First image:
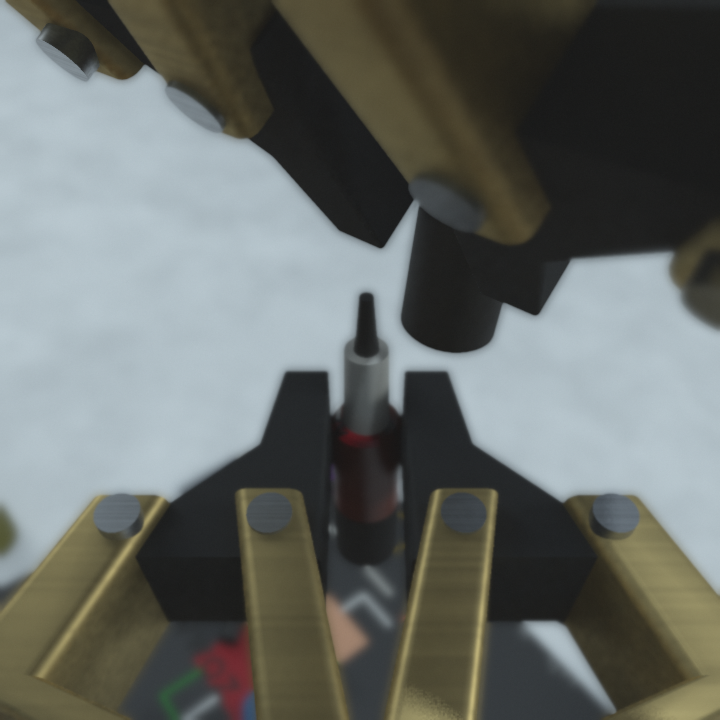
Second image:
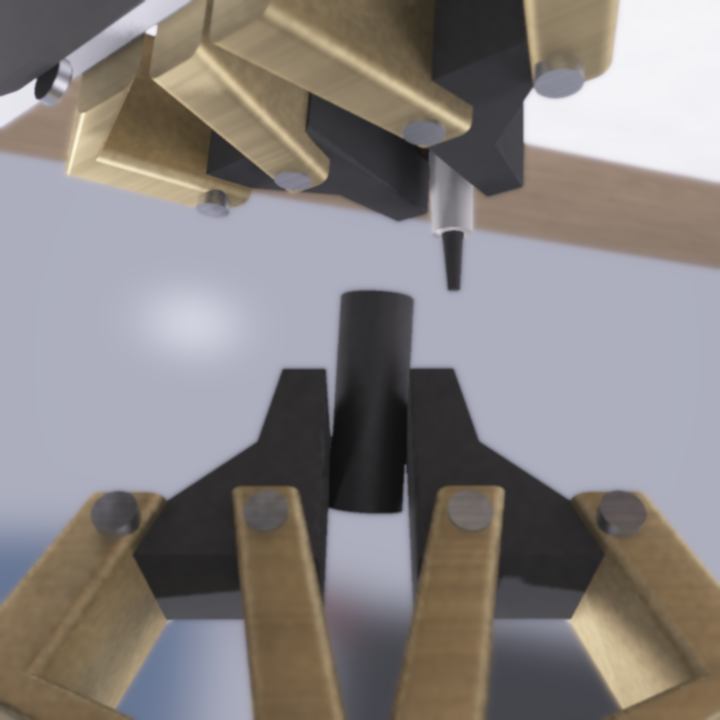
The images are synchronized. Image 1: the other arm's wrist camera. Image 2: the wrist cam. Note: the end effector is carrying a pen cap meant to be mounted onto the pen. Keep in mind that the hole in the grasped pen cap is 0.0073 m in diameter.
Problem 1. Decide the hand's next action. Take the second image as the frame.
Swing the pen cap's back end 4 degrees right and 5 degrees closer to the camera, pivoting on its leading end. Shift the pen cap 10.2 mm right. Then push it straight on.
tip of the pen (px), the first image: (366, 296)
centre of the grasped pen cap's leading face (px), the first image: (447, 325)
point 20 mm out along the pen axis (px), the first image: (366, 120)
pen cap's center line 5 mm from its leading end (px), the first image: (455, 285)
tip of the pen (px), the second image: (453, 289)
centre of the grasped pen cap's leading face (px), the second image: (377, 296)
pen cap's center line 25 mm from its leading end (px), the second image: (366, 484)
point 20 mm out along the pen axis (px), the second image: (457, 440)
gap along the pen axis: 0.7 mm
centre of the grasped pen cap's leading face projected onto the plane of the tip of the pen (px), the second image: (377, 291)
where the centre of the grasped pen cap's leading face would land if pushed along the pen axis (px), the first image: (446, 329)
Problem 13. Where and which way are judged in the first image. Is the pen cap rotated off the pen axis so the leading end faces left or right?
left
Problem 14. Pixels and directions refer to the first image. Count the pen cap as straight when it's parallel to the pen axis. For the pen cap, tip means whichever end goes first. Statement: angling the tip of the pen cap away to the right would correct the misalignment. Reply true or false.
true
